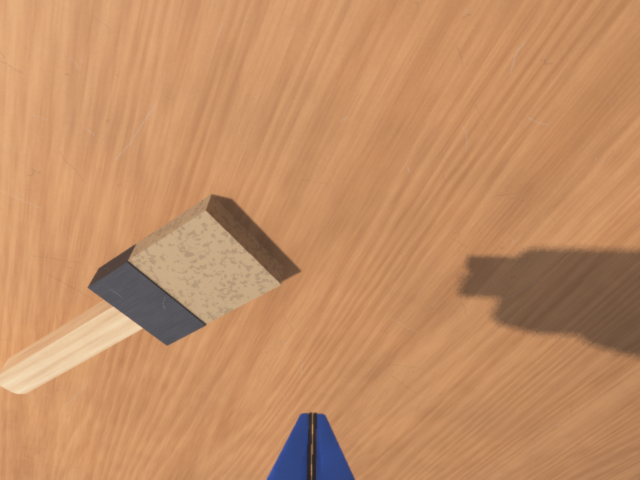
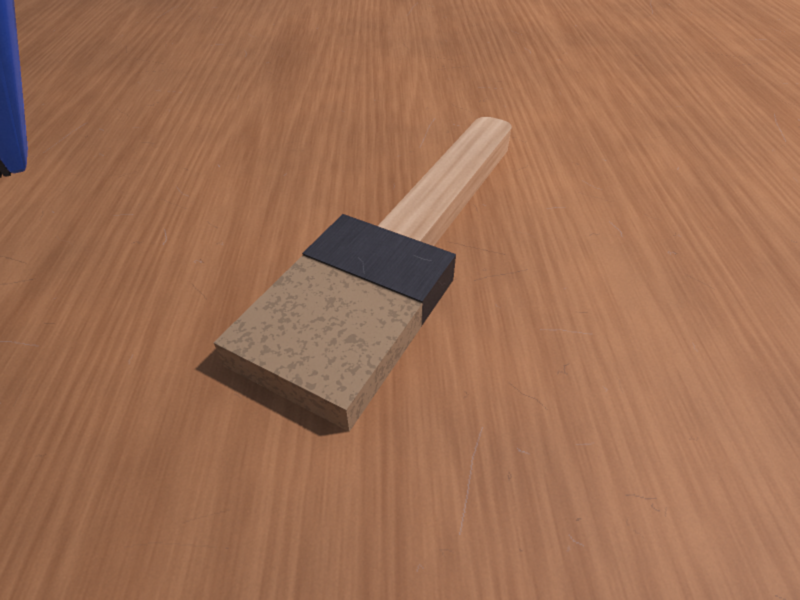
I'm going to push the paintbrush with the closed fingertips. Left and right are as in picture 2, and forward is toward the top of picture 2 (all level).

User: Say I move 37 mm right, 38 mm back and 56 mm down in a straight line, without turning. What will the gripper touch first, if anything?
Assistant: Nothing
